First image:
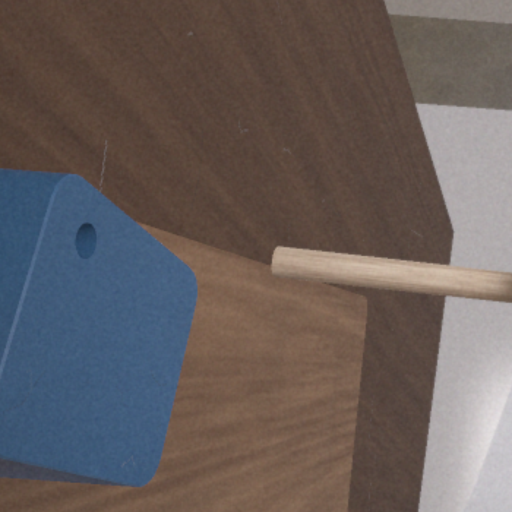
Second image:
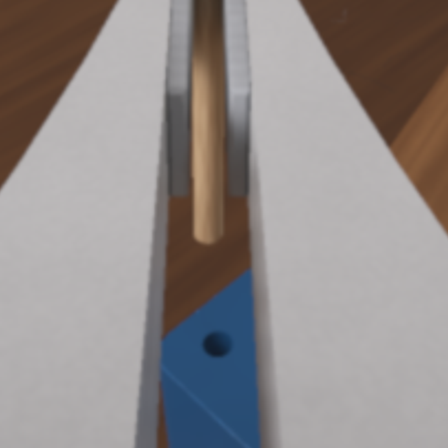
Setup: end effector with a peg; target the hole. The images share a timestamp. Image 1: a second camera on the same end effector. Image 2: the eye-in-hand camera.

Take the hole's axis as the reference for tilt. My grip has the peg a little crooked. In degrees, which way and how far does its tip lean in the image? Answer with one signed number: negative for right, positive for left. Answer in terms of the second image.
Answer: 3.4°
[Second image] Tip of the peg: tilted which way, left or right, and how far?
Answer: 3.4° to the left
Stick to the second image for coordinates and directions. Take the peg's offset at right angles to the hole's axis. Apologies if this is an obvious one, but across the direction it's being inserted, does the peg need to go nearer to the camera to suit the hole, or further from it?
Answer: further
